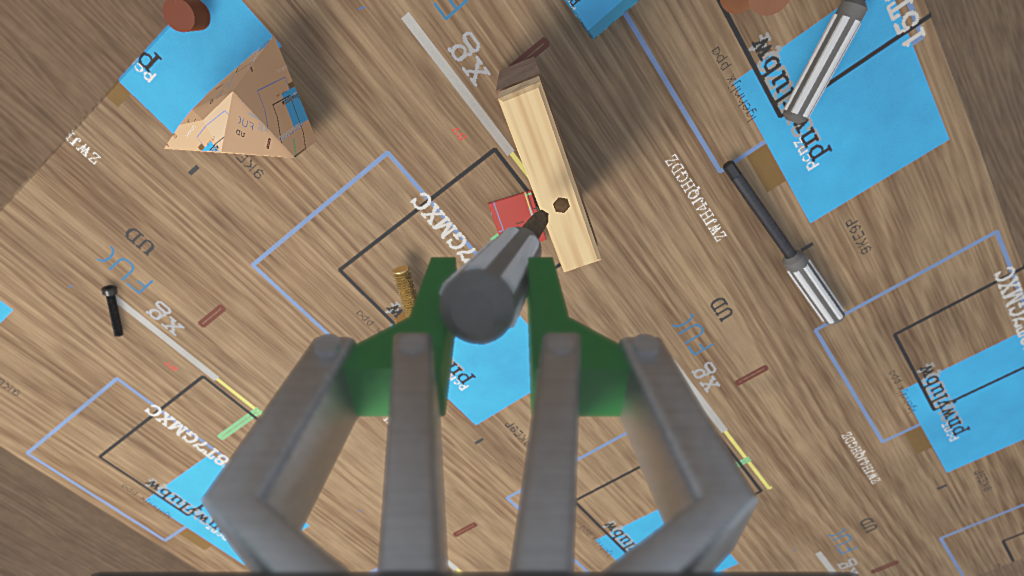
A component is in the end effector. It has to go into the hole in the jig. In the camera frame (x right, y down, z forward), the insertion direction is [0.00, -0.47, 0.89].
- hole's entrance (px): [561, 205]
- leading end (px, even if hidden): [541, 217]
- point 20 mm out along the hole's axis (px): [565, 220]
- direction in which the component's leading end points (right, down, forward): [0.13, -0.24, 0.96]
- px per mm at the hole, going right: 2.1
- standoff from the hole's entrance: 15.6 mm
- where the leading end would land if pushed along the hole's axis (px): [539, 206]
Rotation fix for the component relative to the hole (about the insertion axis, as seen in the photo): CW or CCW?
CCW
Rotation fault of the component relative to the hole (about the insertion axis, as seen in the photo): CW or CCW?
CW
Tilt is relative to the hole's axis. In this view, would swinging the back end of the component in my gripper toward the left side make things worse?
Yes
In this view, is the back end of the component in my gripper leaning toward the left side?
Yes
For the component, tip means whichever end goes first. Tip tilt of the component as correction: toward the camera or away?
As correction, the tip should be tilted 15° toward the camera.
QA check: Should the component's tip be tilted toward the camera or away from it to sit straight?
The tip should be tilted 15° toward the camera.
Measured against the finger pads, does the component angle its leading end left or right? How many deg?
right, 8°
